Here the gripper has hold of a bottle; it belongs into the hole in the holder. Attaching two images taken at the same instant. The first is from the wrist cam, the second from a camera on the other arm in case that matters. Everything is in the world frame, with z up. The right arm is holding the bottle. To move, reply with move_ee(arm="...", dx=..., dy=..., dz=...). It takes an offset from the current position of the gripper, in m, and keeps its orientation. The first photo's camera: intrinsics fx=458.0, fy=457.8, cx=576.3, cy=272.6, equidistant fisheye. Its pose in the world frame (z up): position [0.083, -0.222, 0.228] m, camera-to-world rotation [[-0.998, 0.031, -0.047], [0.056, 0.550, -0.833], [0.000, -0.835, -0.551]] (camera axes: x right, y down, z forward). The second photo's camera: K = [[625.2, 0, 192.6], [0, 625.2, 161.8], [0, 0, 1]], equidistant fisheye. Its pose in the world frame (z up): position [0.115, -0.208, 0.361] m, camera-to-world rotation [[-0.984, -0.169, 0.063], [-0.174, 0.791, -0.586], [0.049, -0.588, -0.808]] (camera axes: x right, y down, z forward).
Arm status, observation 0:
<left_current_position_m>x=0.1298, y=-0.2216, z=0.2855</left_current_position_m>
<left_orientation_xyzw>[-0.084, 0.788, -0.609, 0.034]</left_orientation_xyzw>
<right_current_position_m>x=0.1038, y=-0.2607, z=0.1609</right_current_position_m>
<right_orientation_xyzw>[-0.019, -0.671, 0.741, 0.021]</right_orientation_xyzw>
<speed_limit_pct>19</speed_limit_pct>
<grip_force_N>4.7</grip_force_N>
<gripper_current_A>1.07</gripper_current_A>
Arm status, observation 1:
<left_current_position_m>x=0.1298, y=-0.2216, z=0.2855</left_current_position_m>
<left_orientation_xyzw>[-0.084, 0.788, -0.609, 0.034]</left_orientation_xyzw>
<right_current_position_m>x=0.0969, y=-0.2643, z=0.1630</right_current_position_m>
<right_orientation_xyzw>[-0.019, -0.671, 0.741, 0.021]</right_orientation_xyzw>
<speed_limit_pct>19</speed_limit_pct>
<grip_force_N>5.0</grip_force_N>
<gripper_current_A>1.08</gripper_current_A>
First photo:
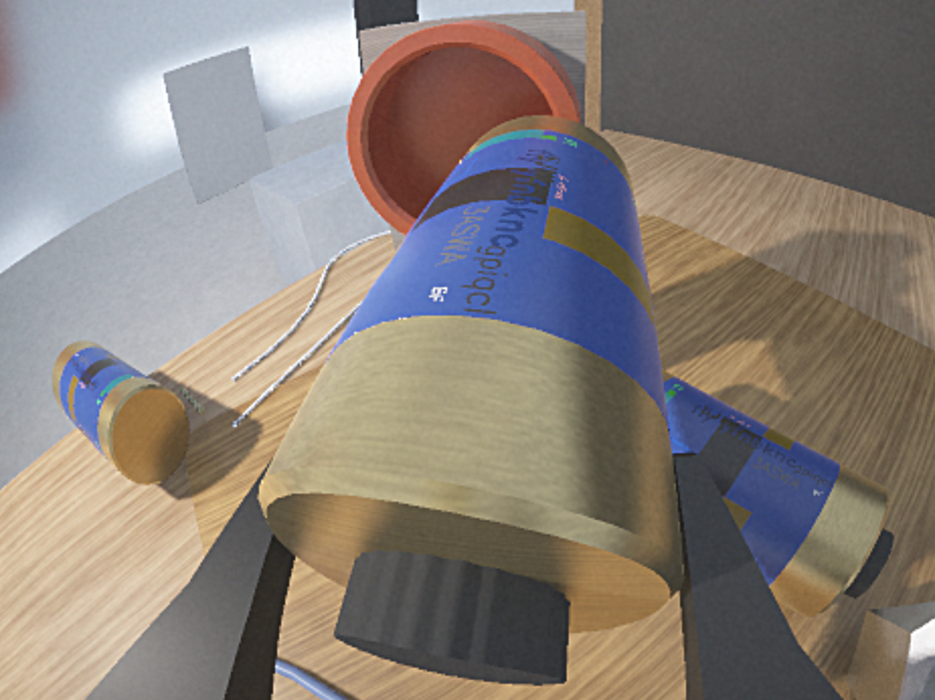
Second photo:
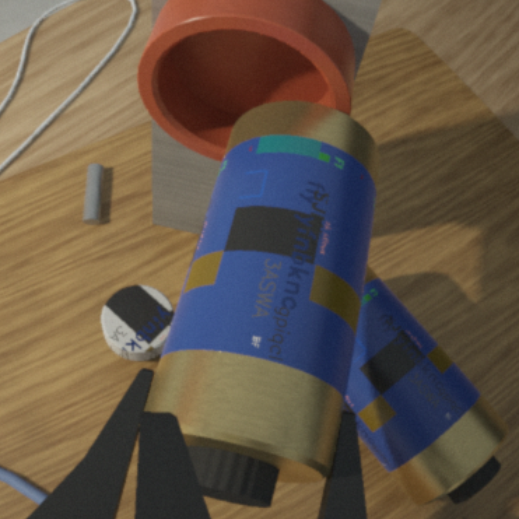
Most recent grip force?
5.0 N

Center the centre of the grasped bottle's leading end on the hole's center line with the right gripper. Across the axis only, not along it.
move_ee(arm="right", dx=0.0290, dy=-0.0016, dz=0.0198)
